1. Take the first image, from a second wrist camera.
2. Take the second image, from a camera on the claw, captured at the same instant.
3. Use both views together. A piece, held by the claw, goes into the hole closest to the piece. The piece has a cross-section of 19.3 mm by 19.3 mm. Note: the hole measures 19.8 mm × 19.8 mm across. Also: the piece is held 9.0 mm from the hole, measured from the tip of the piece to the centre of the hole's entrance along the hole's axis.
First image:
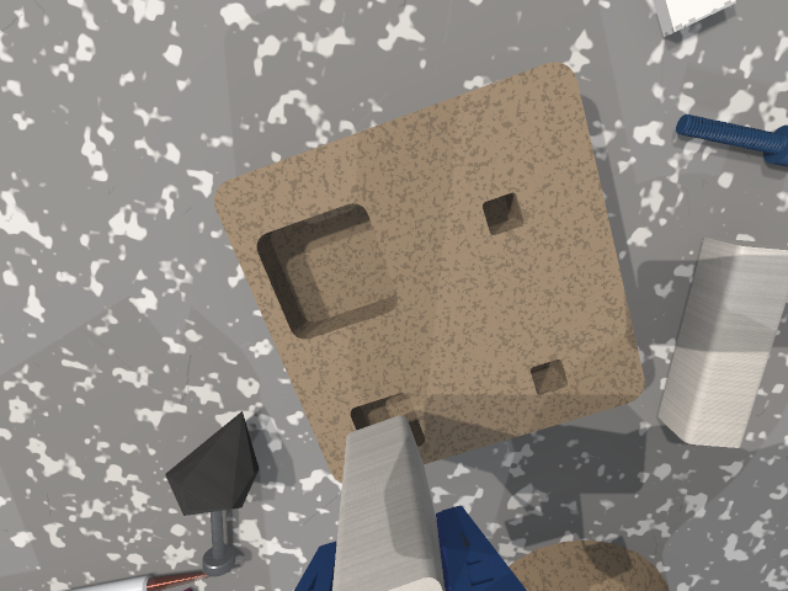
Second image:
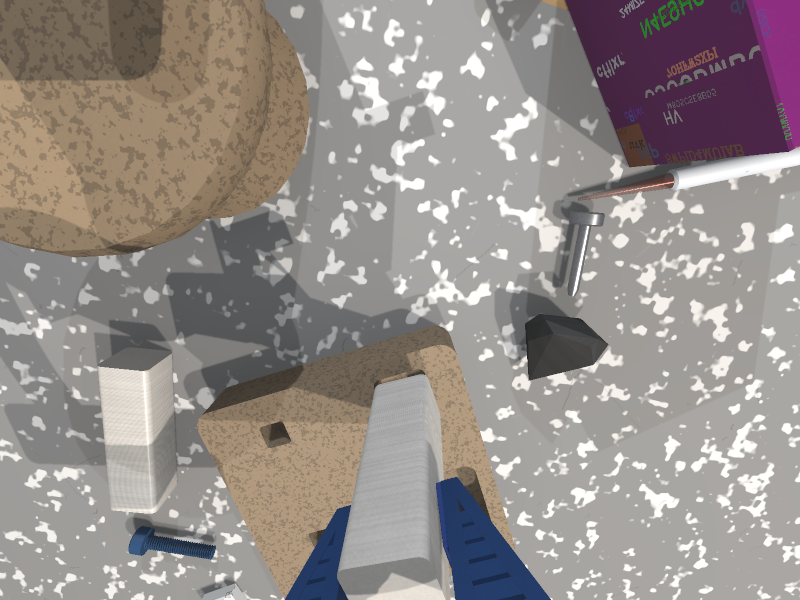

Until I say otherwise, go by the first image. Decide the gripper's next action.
Tilt the piece's rear end 3.0° left and 6.1° away from the camera, pivoting on its tip. Shift the piece 0.6 mm right and 3.3 mm towards the camera. Then slide it straight in.
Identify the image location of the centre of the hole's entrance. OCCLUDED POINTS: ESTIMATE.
(387, 426)
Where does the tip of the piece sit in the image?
(385, 452)
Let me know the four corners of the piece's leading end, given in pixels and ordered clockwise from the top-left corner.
(344, 434), (405, 413), (425, 469), (366, 490)
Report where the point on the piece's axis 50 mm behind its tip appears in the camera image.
(394, 573)
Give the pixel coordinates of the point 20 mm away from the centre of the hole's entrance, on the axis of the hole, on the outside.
(386, 464)
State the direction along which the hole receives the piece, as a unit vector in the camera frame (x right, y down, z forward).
[0.00, -0.26, 0.96]
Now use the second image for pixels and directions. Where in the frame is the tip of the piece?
(407, 402)
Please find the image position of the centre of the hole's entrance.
(405, 397)
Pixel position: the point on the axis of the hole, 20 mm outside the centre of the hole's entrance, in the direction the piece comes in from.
(406, 428)
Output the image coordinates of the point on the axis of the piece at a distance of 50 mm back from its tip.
(399, 528)
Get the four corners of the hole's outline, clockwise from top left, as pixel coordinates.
(371, 382), (422, 367), (438, 412), (388, 426)
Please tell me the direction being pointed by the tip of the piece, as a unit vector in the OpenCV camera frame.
[0.06, -0.36, 0.93]
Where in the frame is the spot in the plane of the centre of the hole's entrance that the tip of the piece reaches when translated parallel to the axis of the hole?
(407, 389)
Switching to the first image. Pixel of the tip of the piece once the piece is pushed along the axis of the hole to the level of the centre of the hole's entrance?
(385, 436)
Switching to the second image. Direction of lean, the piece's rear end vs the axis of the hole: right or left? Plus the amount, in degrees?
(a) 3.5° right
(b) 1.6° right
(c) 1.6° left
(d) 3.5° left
d
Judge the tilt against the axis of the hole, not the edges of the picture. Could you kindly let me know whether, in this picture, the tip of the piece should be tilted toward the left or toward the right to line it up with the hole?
The tip should be tilted toward the left.
